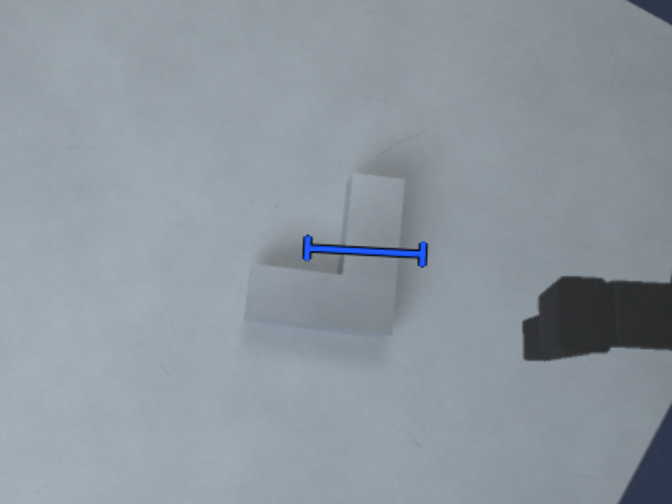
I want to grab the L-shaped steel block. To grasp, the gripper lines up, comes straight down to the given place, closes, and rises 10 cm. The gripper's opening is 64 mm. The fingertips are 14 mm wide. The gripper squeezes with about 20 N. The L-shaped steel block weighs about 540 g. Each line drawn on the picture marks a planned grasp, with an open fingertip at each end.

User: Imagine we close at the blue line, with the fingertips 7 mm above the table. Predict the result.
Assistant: It's held firmly, and lifts cleanly.
